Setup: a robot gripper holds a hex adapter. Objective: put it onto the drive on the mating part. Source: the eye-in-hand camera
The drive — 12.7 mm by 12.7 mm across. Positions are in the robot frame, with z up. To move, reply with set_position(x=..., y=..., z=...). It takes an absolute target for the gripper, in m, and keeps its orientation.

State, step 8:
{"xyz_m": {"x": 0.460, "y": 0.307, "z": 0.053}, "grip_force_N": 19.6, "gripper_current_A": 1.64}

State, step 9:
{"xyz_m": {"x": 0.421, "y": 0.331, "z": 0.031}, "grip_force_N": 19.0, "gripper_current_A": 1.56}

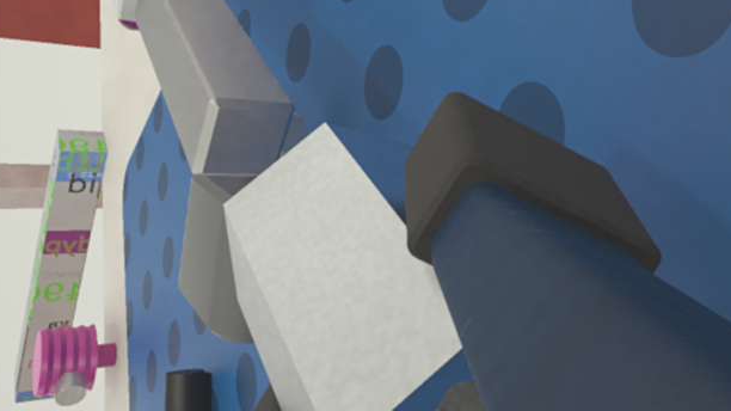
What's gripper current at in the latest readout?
1.56 A
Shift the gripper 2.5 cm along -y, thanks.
set_position(x=0.421, y=0.306, z=0.031)
